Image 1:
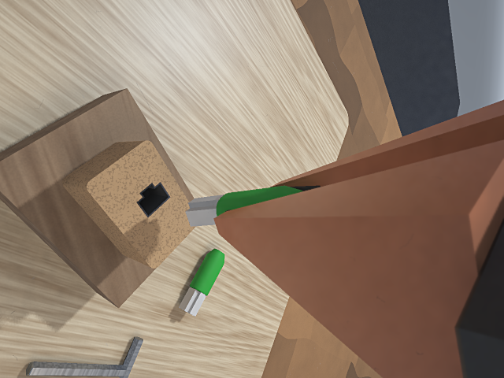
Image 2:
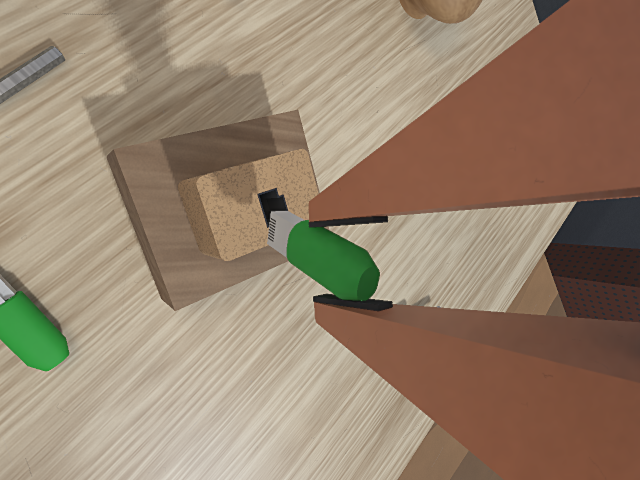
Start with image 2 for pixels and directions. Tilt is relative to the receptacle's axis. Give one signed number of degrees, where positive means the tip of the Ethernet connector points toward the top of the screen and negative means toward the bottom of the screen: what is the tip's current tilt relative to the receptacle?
16.5
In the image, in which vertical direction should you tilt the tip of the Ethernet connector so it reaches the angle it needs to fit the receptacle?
Down
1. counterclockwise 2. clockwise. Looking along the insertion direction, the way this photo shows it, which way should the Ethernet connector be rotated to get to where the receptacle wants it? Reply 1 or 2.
1
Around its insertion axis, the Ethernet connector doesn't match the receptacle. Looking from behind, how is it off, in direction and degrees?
Clockwise by 16.6°
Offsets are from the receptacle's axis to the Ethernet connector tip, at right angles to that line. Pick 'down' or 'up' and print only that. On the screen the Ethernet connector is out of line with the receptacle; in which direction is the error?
down
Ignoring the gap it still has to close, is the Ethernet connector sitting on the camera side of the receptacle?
Yes
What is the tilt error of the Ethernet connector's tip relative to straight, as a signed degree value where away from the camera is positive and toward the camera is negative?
-6.1°
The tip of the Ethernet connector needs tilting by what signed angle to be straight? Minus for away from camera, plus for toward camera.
-6.1°
